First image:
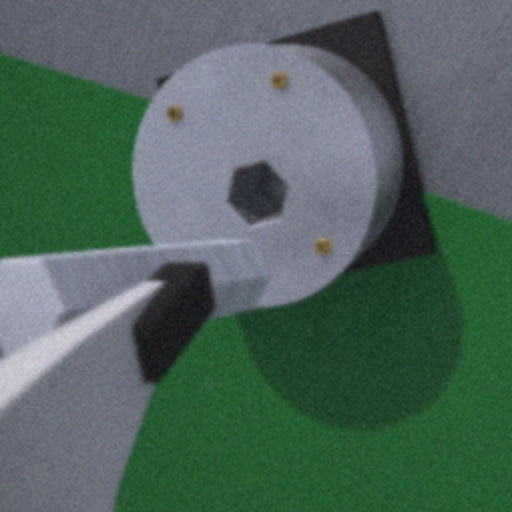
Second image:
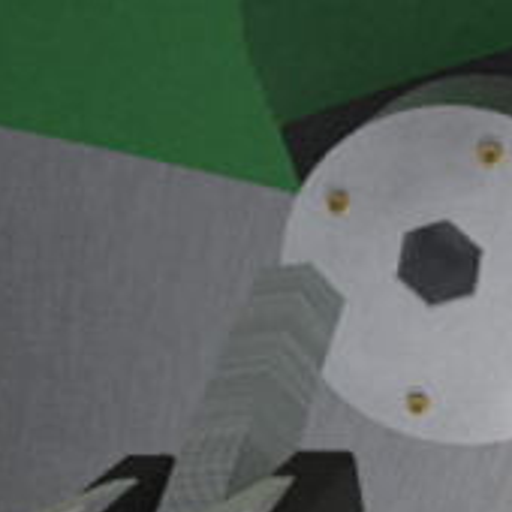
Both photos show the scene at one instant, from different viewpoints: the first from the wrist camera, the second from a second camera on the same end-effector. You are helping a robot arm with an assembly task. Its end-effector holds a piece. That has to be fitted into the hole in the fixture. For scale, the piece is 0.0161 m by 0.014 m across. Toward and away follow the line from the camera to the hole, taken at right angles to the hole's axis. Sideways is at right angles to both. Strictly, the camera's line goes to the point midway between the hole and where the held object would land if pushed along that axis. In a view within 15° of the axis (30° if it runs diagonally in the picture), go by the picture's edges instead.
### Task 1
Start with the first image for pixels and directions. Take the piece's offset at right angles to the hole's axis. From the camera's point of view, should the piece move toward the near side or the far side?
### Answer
Toward the far side.
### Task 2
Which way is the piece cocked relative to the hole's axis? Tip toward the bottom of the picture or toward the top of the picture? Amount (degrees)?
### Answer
11° down
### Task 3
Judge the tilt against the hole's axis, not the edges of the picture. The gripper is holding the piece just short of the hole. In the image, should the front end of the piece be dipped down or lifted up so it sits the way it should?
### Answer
up
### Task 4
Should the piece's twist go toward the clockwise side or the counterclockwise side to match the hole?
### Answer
counterclockwise
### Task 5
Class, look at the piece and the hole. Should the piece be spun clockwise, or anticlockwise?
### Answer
anticlockwise
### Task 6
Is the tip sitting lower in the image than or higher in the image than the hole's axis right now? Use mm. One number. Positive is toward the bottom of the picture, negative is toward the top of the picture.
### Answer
+14.1
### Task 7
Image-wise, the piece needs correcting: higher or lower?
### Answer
Higher
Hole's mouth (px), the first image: (256, 194)
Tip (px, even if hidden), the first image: (239, 273)
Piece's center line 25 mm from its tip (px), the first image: (175, 284)
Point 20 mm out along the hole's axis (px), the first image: (225, 208)
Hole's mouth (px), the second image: (437, 264)
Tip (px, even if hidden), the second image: (296, 303)
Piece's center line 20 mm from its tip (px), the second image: (266, 381)
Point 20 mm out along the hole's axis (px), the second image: (411, 304)
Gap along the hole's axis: 41.7 mm
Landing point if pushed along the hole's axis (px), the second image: (370, 218)
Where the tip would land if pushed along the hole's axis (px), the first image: (302, 232)
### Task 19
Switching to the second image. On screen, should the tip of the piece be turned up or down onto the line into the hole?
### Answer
down
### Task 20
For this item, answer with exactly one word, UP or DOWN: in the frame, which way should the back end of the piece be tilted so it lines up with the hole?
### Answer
UP
